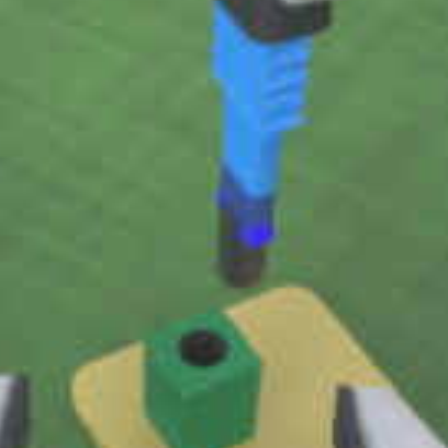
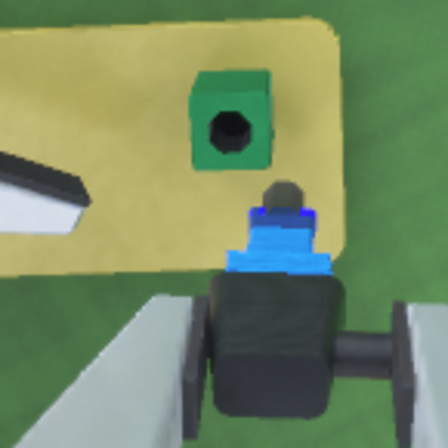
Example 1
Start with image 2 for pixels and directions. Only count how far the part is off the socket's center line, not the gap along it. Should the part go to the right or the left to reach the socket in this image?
The left

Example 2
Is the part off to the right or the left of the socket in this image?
The right

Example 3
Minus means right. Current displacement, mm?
-10 mm

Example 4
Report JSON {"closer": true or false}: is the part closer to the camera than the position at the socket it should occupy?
{"closer": false}
